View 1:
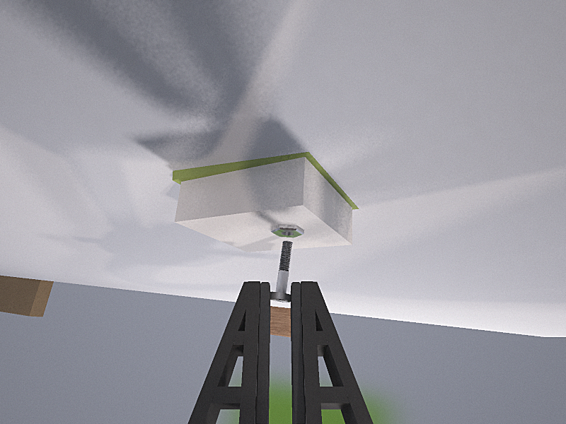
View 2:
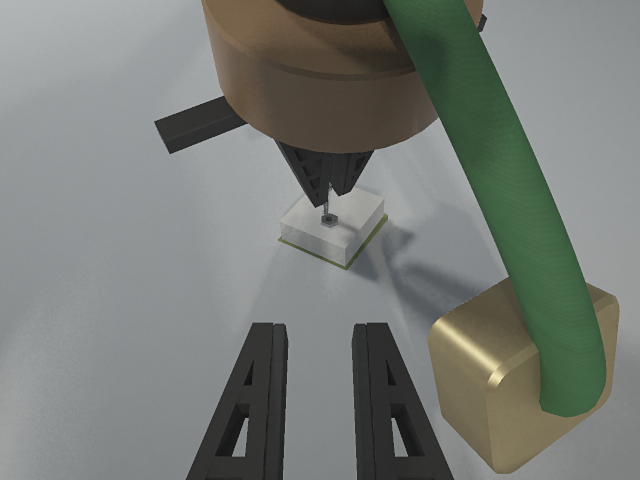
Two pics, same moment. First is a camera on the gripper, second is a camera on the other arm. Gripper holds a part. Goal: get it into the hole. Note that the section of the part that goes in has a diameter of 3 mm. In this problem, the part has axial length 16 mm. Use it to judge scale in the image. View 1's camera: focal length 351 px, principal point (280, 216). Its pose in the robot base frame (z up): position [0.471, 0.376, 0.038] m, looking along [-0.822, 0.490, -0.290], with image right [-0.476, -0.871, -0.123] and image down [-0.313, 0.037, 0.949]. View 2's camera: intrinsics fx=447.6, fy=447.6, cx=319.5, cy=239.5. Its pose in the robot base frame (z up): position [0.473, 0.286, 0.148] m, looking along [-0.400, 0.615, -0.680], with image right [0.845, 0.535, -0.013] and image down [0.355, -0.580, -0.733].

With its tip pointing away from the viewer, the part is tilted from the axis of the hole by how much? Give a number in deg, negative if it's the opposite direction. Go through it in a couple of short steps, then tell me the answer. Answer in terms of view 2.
Tip at (325, 212)
10 mm back along its center line: (325, 195)
If it were straight, that would be at (324, 196)
The difference has a component of 0.6 px away from the viewer
At about 1.46 px/mm, that's 0.6 / 1.46 = 0.4 mm
Its back end leans asin(0.4 / 10) = 2° that way, so its tip points toward the viewer
Answer: -2
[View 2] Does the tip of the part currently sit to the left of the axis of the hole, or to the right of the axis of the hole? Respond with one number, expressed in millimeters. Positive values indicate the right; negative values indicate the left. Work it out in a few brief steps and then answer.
Tip at (325, 212), hole at (329, 219)
Gap along the axis ≈ 1.4 mm
Pushed straight in, it lands at (325, 215)
Its miss has a component of 3.9 px to the left
Scale that way ≈ 2.16 px/mm
Offset = 3.9 / 2.16 = 1.8 mm
Answer: -1.8
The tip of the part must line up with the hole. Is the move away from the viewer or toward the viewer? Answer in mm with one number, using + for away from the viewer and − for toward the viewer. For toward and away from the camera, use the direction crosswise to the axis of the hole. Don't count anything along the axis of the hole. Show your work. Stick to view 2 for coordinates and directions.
View 2: tip at (325, 212), hole at (329, 219)
View 1: tip at (287, 241), hole at (287, 233)
Let g be the gap along the axis, d the offset away from view 2's camera, and s the offset to the right in view 2
s ≈ -1.8 mm
In view 2 it looks 2.9 mm out along the axis: 0.72 g + 0.69 d = 2.9
In view 1 it looks 2.2 mm out along the axis: 0.96 g + 0.25 d - 0.13 s = 2.2
Solving: g = 1.3 mm, d = 2.8 mm
Answer: -2.8
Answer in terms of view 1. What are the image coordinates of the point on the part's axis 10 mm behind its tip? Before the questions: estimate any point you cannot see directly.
(282, 277)
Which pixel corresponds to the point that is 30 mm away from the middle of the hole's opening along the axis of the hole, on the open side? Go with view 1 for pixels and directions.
(280, 352)
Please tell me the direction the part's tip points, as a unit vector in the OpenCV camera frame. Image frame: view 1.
[0.14, -0.94, 0.31]
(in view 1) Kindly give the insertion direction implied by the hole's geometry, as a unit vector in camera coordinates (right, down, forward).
[0.06, -0.94, 0.32]
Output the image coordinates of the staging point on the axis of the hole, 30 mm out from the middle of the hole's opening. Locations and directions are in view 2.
(326, 166)
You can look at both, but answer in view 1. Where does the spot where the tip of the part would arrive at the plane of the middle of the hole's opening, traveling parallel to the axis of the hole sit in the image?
(288, 237)
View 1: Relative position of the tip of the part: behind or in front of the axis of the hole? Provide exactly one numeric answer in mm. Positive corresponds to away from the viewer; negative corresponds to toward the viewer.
3.3
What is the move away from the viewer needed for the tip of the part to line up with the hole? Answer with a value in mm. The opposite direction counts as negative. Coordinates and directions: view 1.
-3.3
